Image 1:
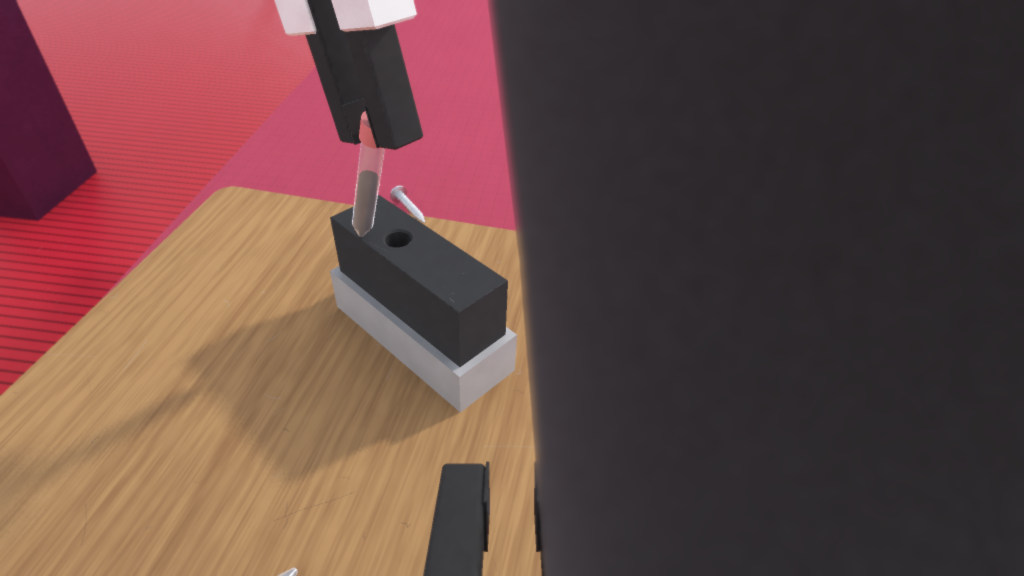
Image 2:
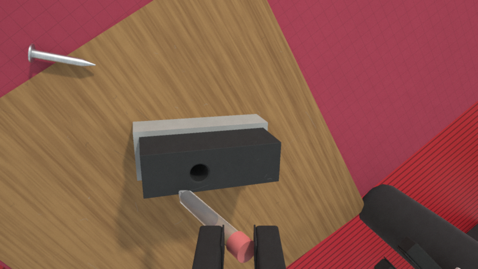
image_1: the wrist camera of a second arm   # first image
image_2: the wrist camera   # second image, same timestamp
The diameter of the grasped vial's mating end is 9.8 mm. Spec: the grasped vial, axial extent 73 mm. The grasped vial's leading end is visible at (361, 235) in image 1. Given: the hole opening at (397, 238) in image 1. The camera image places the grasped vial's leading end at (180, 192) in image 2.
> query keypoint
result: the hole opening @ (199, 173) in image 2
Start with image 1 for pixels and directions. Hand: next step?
Swing the grasped vial's tail end 10° left and 16° away from the camera, pivoting on its tip. Move the grasped vial 17.0 mm right and 4.9 mm toward the camera. Then guide it straight in.

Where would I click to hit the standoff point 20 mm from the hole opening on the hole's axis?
(393, 203)

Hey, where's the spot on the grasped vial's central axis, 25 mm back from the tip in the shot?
(365, 200)

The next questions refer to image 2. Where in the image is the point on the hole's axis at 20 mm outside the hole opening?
(205, 187)

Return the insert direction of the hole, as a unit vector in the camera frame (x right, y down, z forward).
[-0.29, -0.31, 0.90]

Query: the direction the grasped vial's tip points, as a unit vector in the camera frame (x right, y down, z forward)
[-0.59, -0.26, 0.76]

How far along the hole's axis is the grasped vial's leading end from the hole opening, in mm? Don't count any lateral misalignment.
0.5 mm

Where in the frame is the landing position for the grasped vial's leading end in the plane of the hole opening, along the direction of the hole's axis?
(180, 191)

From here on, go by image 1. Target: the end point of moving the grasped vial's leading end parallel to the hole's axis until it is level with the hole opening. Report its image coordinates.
(361, 236)

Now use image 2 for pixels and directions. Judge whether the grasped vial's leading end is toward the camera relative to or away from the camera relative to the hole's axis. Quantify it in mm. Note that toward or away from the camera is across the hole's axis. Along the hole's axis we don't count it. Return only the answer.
7.8 mm away
